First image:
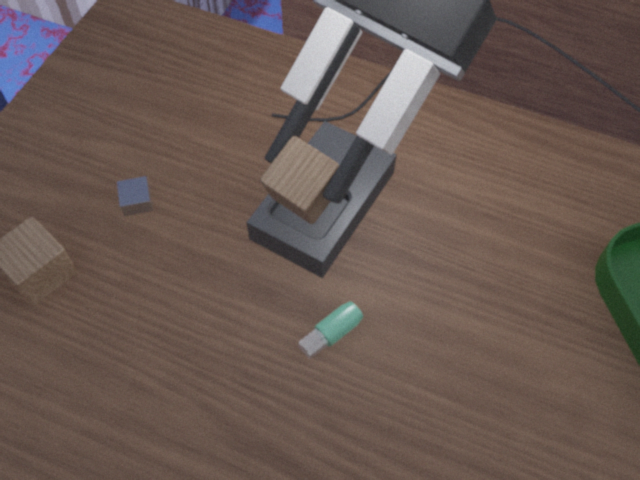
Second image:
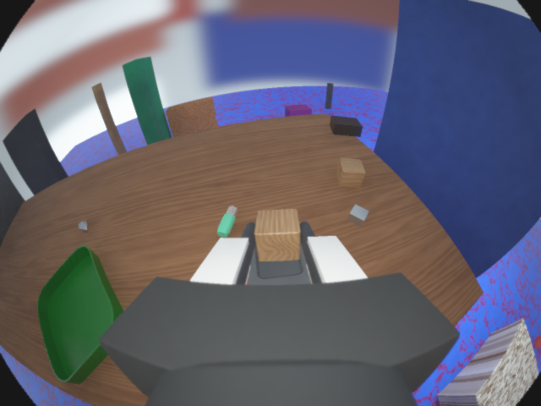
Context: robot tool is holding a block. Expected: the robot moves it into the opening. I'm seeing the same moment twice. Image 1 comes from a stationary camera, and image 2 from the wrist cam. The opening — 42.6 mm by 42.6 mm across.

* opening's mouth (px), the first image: (309, 202)
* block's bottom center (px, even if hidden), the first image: (307, 189)
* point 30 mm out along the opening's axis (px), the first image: (308, 177)
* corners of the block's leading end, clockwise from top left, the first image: (302, 154), (344, 182), (312, 224), (270, 196)
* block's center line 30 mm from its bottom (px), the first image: (299, 173)
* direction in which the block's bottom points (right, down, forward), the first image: [0.15, 0.27, 0.95]
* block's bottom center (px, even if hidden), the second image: (279, 247)
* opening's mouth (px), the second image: (278, 256)
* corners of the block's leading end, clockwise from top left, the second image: (261, 236), (296, 235), (299, 259), (259, 261)
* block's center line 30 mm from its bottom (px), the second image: (277, 221)
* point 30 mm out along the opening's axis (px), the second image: (277, 240)
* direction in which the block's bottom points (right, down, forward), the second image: [0.06, 0.88, 0.48]
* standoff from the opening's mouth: 16 mm
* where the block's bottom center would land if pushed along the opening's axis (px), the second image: (279, 255)
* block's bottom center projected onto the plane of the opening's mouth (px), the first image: (307, 202)

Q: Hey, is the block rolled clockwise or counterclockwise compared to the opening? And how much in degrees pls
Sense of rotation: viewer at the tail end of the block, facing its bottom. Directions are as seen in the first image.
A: clockwise, 7°

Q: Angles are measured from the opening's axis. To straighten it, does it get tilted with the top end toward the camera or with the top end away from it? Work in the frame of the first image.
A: Top away

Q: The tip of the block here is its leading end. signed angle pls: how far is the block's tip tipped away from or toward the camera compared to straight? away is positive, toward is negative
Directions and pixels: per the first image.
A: +15°

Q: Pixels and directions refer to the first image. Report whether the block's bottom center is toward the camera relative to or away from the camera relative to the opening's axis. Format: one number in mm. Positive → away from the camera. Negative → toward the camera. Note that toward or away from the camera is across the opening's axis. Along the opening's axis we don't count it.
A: 0

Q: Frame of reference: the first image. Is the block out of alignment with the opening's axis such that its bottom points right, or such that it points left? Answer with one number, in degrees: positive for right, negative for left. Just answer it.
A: 9

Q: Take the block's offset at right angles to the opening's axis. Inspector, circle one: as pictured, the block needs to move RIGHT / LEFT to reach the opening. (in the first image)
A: Right

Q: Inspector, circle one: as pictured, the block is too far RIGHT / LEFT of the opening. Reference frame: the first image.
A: Left
